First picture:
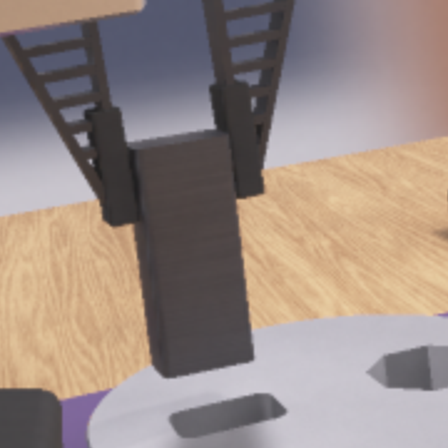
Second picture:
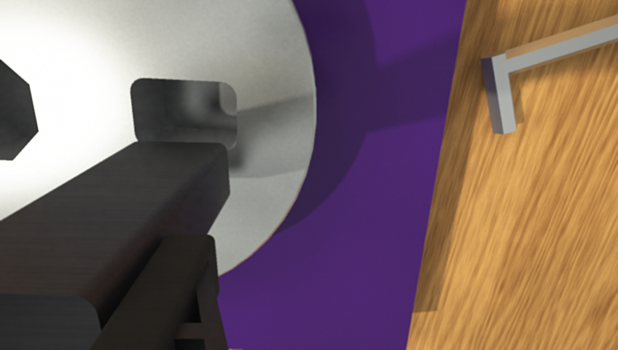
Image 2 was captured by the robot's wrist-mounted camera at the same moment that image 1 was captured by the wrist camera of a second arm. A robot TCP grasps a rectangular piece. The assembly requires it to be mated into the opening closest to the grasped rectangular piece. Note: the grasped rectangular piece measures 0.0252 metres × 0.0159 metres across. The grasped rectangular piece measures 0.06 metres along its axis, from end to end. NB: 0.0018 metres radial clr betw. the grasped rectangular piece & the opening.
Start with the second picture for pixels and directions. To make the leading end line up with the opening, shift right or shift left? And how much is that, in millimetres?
left, 0.9 mm
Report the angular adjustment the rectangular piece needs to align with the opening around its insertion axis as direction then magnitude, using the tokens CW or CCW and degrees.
CW 2
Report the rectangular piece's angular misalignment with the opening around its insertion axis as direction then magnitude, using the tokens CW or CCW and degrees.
CCW 2
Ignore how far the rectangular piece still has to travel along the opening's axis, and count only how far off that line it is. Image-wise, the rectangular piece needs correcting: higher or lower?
Higher
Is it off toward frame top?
No
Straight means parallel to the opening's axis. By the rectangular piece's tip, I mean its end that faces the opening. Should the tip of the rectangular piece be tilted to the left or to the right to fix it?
The tip should be tilted to the left.
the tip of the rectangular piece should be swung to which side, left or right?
left
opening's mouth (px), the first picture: (226, 414)
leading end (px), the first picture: (202, 361)
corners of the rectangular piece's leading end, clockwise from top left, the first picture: (149, 362), (237, 344), (257, 360), (164, 380)
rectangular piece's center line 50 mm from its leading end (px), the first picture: (179, 176)
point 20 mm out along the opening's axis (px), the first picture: (215, 340)
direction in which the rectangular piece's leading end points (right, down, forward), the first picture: [0.13, 0.98, 0.18]
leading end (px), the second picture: (180, 171)
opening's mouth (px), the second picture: (184, 115)
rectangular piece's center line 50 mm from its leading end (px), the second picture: (53, 295)
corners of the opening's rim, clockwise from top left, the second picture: (128, 76), (236, 82), (237, 151), (136, 147)
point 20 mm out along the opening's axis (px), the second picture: (157, 134)
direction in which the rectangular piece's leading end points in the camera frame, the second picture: [0.03, -0.34, 0.94]
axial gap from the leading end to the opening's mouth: 11.0 mm
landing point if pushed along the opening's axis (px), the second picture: (192, 158)
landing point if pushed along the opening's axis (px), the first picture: (208, 400)
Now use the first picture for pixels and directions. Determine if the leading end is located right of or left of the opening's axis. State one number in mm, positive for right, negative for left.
-4.0
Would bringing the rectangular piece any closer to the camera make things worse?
No
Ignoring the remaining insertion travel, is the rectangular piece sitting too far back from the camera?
Yes.
